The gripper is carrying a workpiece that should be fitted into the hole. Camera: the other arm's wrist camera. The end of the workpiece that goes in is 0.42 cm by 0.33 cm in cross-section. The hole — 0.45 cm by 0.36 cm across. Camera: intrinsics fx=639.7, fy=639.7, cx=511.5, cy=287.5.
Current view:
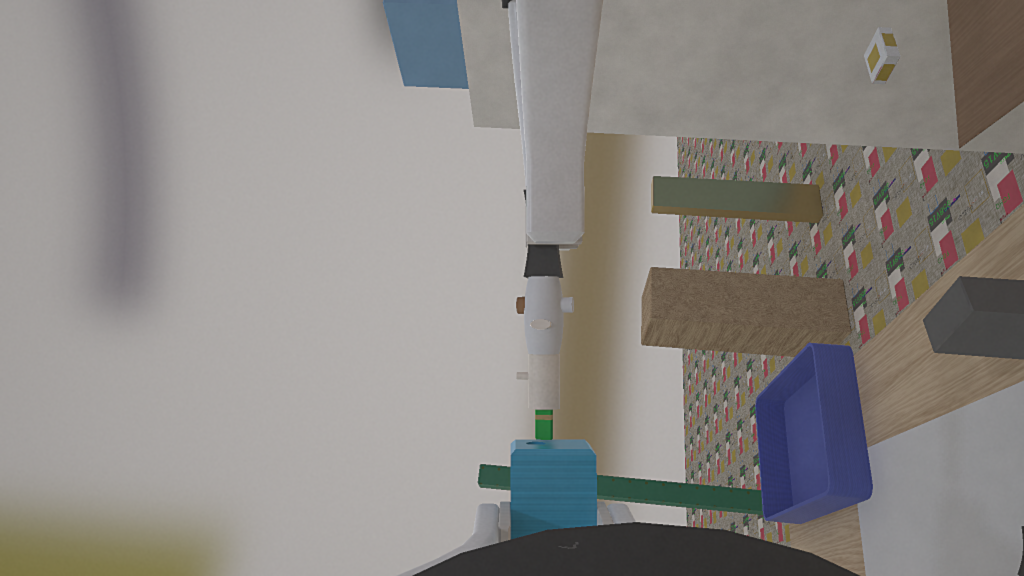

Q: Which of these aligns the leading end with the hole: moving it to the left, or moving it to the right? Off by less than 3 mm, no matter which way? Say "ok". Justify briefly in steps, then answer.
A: Leading end at [544, 439], hole at [535, 443]
Gap along the axis ≈ 0.5 mm
Pushed straight in, it lands at [544, 440]
Its miss has a component of 8.4 px to the right
Scale that way ≈ 4.28 px/mm
Offset = 8.4 / 4.28 = 2.0 mm
So: ok
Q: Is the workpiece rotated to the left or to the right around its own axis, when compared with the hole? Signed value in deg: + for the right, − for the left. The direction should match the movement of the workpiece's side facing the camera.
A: -13
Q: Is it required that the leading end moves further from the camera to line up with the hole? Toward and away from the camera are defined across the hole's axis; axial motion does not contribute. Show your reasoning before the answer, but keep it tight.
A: Leading end at [544, 439], hole at [535, 443]
Gap along the axis ≈ 0.5 mm
Pushed straight in, it lands at [544, 440]
Its miss has a component of 2.5 px further from the camera
Scale that way ≈ 0.78 px/mm
Offset = 2.5 / 0.78 = 3.2 mm
So: No
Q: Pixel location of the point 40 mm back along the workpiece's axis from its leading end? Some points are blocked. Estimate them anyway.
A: [543, 270]
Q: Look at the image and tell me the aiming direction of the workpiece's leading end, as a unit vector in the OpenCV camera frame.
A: [0.00, 1.00, -0.06]
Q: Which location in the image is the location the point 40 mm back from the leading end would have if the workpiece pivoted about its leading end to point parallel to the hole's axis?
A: [543, 270]
